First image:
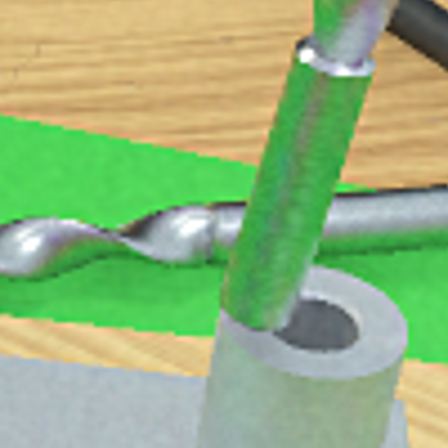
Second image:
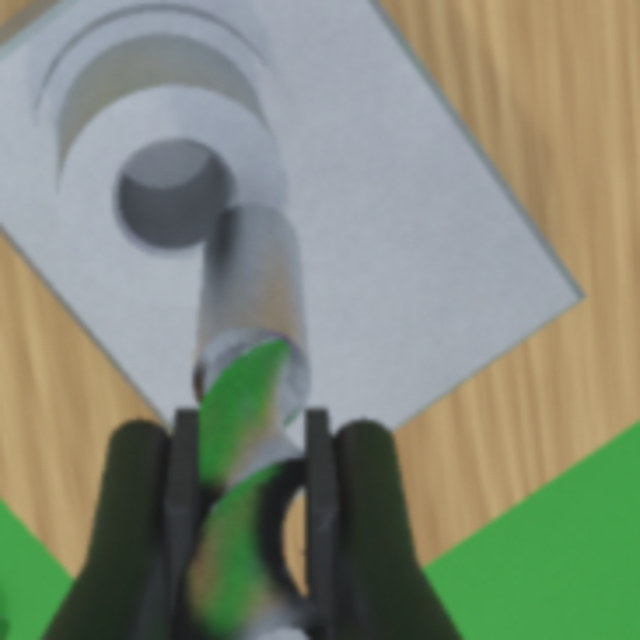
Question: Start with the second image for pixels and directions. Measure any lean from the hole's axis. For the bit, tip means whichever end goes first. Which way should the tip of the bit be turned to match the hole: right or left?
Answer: Left

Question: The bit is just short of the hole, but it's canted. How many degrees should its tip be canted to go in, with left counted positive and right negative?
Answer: +5°

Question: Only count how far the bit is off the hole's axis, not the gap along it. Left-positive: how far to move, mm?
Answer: 5 mm

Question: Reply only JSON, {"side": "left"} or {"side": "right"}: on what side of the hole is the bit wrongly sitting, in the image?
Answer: {"side": "right"}

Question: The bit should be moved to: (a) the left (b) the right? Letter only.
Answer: a

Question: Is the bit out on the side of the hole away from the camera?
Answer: Yes

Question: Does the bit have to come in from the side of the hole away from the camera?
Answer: Yes

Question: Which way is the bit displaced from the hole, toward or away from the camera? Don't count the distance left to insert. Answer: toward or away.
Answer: away

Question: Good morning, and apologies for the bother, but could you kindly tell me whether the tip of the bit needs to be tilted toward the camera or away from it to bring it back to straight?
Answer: Toward

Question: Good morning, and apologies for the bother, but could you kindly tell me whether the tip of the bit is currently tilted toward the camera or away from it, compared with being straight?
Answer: Away

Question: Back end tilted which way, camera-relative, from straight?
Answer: Toward the camera.
